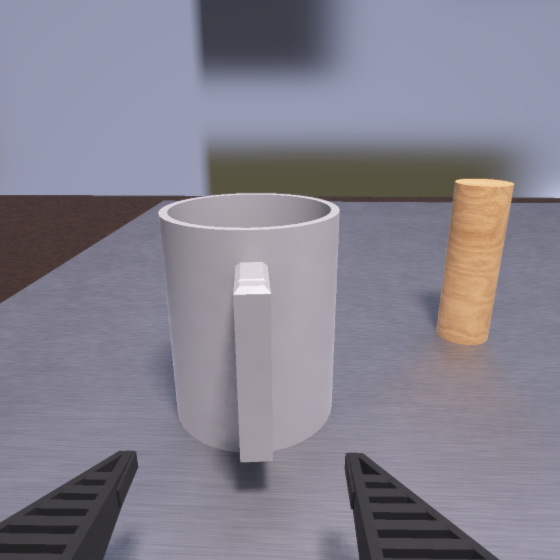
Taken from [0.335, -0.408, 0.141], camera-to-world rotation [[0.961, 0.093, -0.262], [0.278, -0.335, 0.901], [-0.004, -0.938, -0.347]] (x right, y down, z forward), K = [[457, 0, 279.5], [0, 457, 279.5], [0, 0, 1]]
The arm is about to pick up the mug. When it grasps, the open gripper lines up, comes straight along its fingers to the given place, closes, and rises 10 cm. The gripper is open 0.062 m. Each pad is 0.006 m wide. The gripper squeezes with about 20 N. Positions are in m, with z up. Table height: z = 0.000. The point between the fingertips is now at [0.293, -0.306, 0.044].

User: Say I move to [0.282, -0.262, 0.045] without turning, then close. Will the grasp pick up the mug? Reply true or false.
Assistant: true

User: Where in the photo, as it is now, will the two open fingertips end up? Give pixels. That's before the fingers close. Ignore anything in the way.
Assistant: [176, 372] and [334, 373]

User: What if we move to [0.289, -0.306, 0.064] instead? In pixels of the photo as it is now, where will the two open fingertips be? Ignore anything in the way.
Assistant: [115, 398] and [331, 400]

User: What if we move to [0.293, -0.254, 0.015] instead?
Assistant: [213, 428] and [360, 429]

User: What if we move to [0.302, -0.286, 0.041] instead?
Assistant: [194, 427] and [379, 429]
